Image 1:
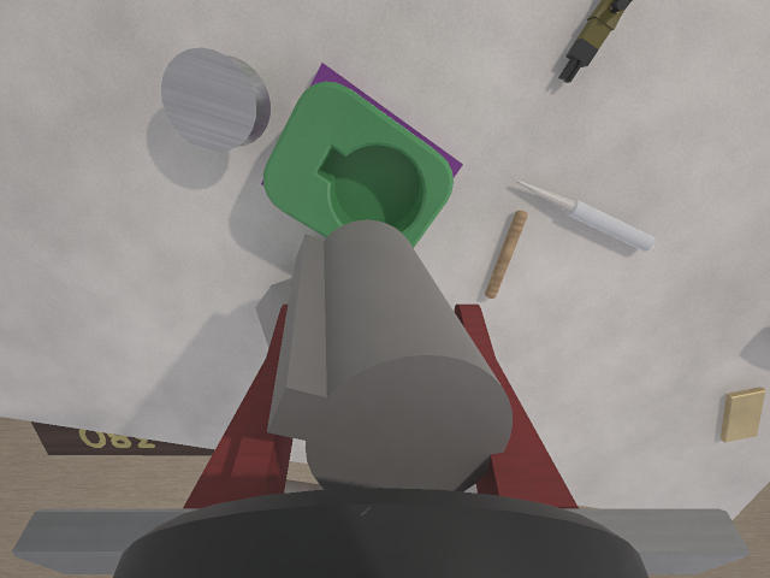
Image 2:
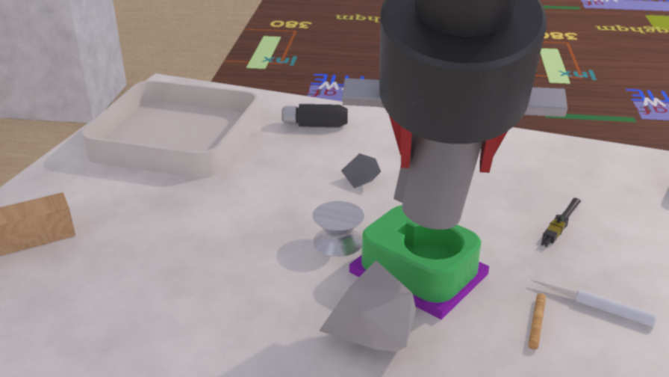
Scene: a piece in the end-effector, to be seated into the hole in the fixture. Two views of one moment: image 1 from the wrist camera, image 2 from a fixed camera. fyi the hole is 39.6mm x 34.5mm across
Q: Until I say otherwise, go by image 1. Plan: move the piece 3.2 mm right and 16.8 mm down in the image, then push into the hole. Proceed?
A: Not yet. That move goes the wrong way. Tilt the piece's back end 8° left, pivoting on its tip. Roll it 8° clockwise, as seen from its back end. Move the piece 3.2 mm right and 16.8 mm up in the image. Then push it straight in.
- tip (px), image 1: (365, 270)
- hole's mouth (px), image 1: (376, 195)
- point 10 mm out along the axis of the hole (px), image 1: (376, 201)
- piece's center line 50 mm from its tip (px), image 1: (391, 367)
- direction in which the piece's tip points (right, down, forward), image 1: [-0.14, -0.43, 0.89]
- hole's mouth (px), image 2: (433, 240)
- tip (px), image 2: (431, 211)
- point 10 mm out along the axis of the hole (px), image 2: (434, 226)
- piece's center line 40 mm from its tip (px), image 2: (447, 147)
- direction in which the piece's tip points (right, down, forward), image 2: [-0.14, 0.83, 0.55]
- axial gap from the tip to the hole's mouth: 31.3 mm
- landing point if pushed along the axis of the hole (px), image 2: (427, 257)
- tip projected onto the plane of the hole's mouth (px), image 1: (368, 239)
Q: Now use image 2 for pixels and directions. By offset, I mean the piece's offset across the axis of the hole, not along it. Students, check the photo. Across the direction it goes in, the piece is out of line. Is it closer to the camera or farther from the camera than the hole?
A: Closer
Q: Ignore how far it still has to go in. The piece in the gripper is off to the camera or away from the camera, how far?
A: To the camera, 16.9 mm.
